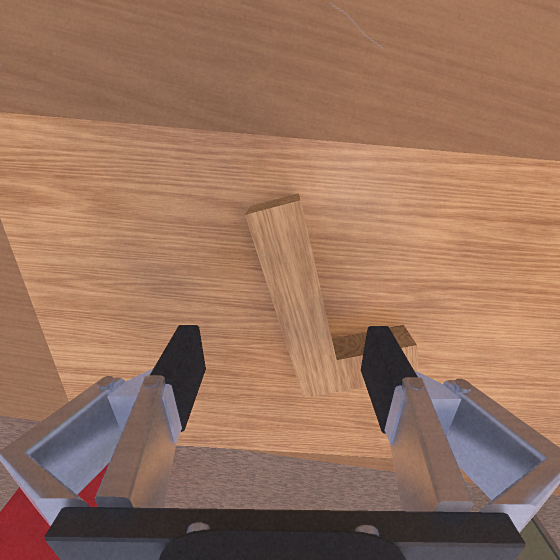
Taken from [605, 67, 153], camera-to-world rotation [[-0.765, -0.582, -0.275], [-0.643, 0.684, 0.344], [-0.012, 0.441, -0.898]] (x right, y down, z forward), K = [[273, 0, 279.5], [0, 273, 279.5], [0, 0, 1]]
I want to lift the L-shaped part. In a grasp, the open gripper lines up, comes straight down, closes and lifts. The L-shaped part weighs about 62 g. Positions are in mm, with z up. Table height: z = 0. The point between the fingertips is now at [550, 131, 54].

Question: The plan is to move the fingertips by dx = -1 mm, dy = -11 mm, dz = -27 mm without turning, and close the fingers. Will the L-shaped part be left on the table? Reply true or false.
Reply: true

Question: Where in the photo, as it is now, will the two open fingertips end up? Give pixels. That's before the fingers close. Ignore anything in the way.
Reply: [230, 303] and [368, 304]

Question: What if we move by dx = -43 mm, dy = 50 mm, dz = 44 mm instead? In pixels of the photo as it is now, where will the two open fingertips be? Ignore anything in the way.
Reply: [196, 538] and [371, 541]

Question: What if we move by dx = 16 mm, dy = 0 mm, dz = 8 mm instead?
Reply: [165, 340] and [342, 341]

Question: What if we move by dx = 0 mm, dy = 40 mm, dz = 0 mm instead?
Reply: [160, 395] and [304, 396]

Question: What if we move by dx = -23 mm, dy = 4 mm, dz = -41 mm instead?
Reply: [248, 327] and [366, 328]

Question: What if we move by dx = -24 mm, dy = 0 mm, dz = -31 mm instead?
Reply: [251, 334] and [378, 335]

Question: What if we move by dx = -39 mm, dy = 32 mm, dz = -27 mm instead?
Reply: [238, 382] and [356, 382]

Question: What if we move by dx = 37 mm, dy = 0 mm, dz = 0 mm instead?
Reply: [130, 304] and [304, 304]
